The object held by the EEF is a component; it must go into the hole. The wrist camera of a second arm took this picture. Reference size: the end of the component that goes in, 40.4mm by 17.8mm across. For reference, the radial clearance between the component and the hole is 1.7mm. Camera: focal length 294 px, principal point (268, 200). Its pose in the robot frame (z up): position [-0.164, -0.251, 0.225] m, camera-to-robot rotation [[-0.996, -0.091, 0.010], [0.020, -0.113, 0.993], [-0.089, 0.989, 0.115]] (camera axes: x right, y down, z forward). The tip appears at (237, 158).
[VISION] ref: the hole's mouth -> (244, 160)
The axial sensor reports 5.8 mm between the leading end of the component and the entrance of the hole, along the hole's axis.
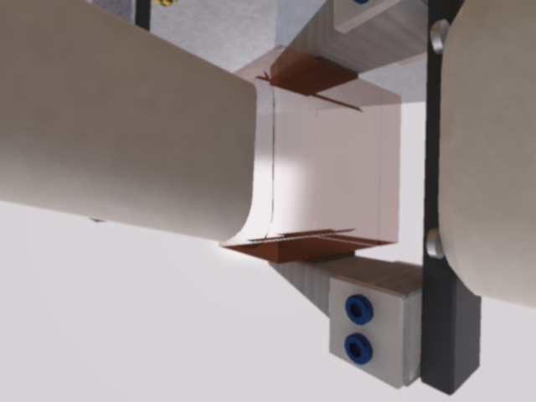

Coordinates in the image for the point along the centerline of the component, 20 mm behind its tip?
(151, 129)
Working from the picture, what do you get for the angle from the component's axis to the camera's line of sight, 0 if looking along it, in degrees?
69
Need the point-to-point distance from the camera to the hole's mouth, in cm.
8.0 cm
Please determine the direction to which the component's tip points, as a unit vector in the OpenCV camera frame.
[0.84, 0.24, 0.48]
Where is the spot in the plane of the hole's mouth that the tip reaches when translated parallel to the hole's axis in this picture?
(257, 160)
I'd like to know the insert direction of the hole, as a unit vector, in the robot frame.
[-0.78, 0.63, 0.00]
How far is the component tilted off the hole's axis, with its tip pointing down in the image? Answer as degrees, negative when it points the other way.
+12
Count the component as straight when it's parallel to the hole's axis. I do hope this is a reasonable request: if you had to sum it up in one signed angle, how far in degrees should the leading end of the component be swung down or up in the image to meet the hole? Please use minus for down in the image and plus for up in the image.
+12°
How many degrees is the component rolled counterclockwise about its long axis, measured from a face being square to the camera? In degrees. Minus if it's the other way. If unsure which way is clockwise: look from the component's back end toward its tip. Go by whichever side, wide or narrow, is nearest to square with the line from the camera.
+35
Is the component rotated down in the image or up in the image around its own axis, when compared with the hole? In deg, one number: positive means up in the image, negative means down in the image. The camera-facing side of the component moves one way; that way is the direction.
+21
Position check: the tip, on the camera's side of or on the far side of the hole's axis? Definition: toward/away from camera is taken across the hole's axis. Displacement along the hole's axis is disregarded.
camera's side
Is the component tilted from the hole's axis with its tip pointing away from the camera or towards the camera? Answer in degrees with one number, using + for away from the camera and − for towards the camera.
-10
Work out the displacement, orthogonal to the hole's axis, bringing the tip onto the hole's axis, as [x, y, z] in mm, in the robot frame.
[3.8, 4.7, 0.1]
